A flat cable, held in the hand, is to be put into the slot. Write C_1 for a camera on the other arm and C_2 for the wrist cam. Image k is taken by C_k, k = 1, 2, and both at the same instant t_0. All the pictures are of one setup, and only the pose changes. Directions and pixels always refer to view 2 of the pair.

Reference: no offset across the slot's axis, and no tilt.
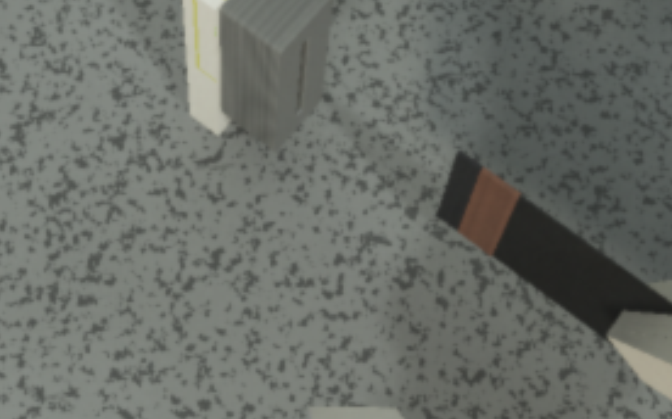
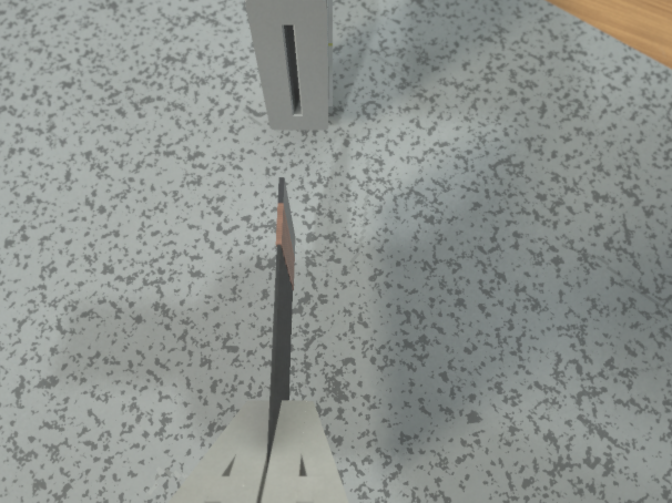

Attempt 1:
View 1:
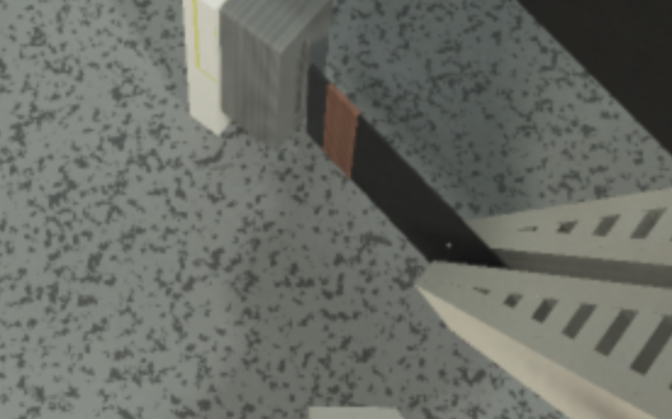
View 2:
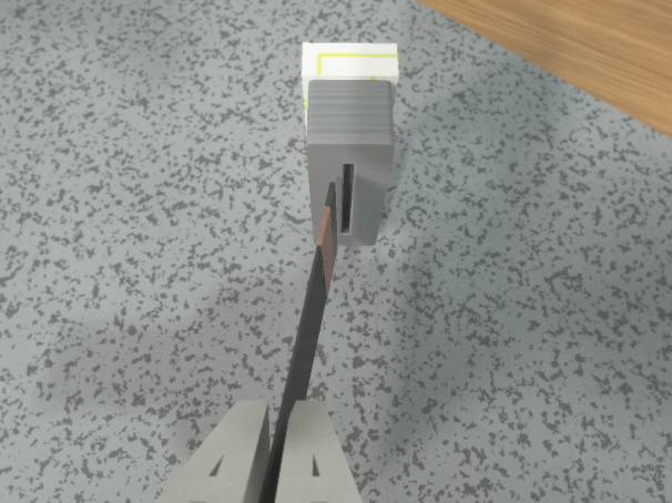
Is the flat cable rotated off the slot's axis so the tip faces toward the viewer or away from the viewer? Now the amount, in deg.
0 degrees
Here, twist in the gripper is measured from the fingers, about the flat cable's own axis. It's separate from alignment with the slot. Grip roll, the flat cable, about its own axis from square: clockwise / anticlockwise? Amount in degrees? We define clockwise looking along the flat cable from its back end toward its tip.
2 degrees anticlockwise
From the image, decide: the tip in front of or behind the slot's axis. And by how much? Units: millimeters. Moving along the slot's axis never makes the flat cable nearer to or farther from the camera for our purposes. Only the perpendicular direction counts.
0 mm
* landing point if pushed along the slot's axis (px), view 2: [334, 203]
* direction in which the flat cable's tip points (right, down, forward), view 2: [0.19, -0.89, 0.41]
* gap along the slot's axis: 3 mm

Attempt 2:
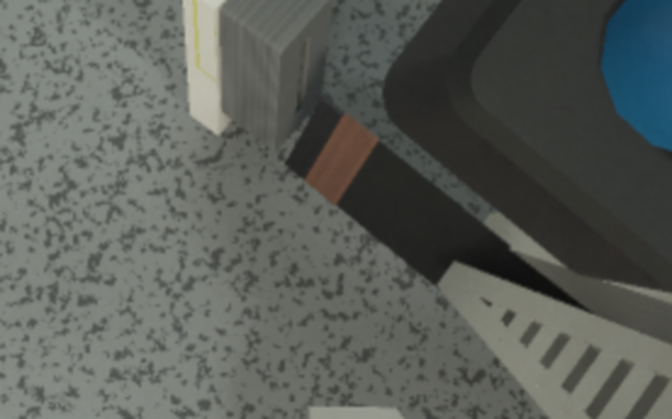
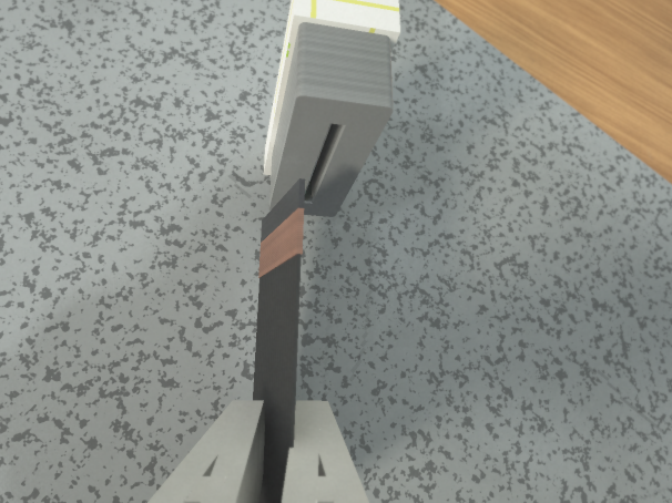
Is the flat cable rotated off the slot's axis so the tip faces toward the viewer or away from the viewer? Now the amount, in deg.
8 degrees toward
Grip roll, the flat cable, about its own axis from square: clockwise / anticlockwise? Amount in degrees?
19 degrees clockwise
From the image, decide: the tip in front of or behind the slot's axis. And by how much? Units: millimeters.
3 mm behind
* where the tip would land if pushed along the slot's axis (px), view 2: [281, 176]
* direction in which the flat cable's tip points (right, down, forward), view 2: [0.02, -0.97, 0.22]
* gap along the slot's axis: 4 mm

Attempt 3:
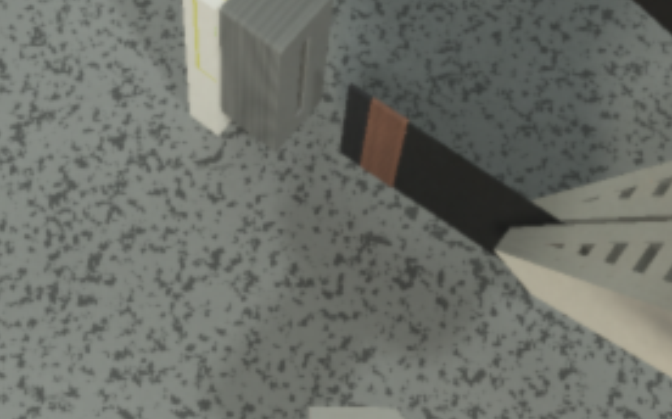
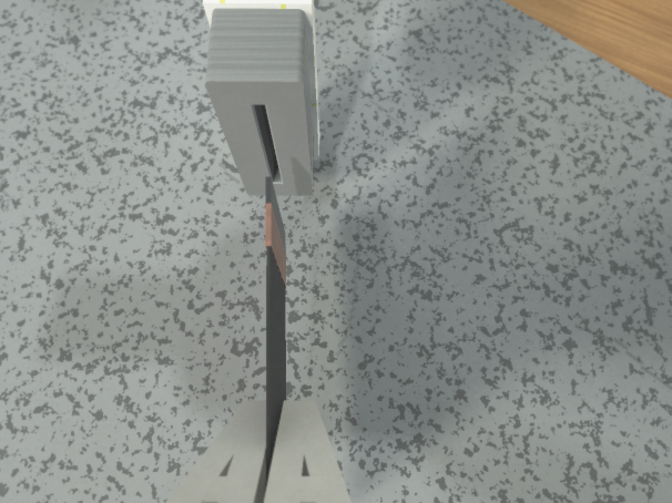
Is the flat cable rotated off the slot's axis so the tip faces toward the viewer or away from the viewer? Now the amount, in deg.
1 degree away
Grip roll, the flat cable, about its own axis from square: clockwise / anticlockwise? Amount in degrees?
0 degrees
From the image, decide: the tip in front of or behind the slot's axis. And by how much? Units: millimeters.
5 mm behind
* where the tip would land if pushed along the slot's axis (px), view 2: [278, 165]
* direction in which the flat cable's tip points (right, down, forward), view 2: [-0.04, -0.94, 0.33]
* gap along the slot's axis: 8 mm

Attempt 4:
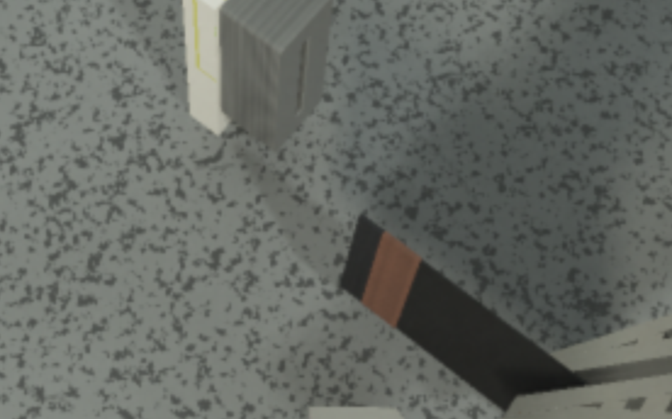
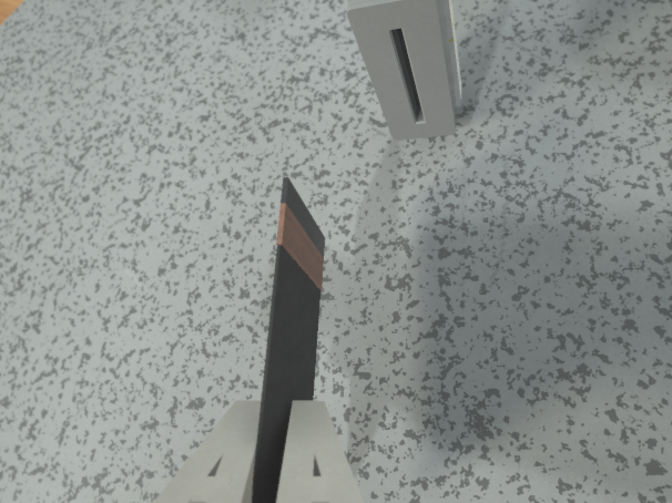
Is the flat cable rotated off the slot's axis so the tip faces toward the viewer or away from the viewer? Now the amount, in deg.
1 degree away
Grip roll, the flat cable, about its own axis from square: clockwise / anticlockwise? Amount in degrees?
12 degrees anticlockwise
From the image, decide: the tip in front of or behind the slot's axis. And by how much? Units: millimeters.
5 mm behind
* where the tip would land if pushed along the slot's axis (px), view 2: [316, 98]
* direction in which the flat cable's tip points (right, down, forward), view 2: [0.06, -0.93, 0.36]
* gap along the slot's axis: 21 mm

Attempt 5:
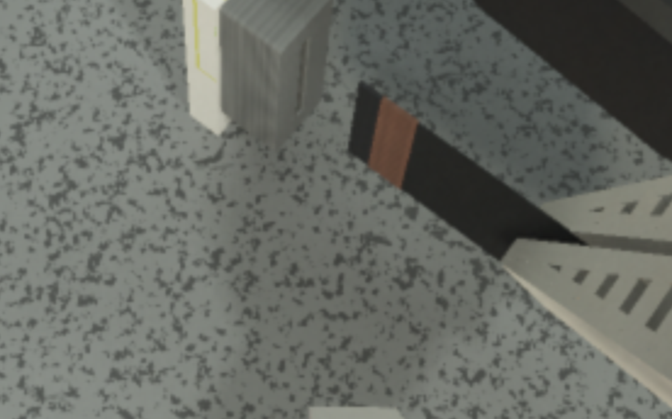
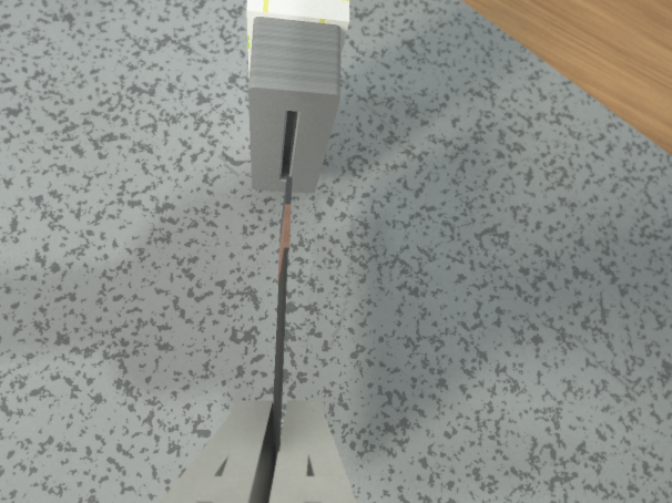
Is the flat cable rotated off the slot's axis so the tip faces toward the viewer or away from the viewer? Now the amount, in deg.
0 degrees
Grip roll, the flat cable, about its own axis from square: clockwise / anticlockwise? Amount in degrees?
8 degrees clockwise
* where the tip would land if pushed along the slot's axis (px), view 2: [287, 151]
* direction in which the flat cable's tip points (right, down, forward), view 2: [0.01, -0.95, 0.30]
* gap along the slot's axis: 10 mm
